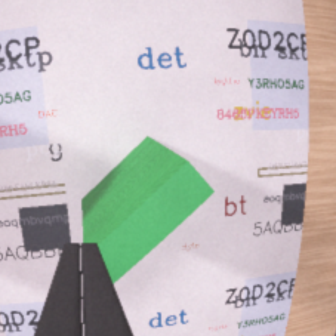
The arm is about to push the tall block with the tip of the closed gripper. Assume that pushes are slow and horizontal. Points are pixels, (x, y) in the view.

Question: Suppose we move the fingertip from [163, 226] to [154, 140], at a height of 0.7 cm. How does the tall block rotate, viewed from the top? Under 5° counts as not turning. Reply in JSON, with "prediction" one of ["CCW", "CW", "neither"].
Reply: {"prediction": "CCW"}

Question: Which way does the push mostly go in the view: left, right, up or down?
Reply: up
